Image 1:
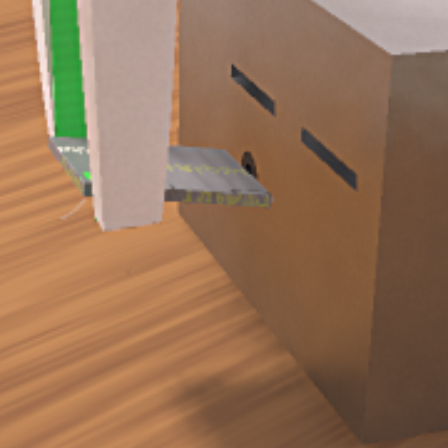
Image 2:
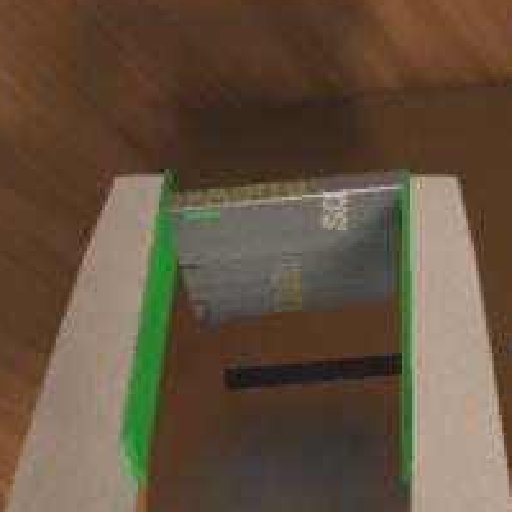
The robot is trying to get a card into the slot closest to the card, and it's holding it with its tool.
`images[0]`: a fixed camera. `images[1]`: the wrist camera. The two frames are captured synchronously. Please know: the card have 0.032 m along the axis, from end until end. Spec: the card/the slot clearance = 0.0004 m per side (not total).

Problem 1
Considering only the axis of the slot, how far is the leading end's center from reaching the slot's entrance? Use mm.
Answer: 15.9 mm

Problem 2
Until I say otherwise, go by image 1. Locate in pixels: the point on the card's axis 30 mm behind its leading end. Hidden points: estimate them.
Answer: (76, 165)

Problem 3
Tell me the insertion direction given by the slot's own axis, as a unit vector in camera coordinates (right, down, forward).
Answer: [0.94, -0.12, 0.31]

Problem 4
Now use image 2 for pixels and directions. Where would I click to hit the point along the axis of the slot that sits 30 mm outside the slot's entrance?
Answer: (310, 244)

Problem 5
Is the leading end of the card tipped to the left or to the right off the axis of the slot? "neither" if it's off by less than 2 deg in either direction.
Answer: neither

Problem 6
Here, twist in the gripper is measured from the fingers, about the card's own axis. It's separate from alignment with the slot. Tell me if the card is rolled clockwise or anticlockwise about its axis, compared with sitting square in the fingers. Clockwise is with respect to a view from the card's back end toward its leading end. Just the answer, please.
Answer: Anticlockwise

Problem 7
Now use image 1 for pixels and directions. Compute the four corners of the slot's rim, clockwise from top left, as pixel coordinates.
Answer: (301, 125), (357, 175), (356, 191), (301, 141)

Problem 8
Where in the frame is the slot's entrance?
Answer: (328, 157)

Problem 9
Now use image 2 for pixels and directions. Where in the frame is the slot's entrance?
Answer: (319, 371)

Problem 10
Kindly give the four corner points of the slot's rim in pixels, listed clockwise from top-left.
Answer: (223, 369), (413, 352), (415, 373), (223, 390)

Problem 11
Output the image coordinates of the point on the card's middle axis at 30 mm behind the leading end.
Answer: (285, 198)

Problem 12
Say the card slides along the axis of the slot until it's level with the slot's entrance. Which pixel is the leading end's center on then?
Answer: (300, 365)

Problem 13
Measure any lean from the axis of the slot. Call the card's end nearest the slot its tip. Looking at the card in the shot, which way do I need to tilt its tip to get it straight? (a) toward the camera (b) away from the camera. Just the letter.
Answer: a

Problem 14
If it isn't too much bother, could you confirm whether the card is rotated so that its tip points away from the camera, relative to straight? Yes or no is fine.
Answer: Yes

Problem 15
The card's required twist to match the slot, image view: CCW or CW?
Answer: CW

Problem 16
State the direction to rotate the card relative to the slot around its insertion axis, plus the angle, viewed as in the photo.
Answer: clockwise, 2°

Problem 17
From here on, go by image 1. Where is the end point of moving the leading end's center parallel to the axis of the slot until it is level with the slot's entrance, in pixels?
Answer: (333, 168)

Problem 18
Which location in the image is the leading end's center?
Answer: (247, 177)

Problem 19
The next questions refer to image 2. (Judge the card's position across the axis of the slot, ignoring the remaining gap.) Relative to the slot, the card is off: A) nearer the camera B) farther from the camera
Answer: B

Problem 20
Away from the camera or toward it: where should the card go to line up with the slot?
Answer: Toward it

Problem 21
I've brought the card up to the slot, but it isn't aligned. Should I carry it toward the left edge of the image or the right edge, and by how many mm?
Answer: The right edge, 2.4 mm

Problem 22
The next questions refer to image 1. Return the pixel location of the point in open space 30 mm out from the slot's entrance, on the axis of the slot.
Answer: (163, 175)

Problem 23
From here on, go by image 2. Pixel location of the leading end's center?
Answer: (294, 302)
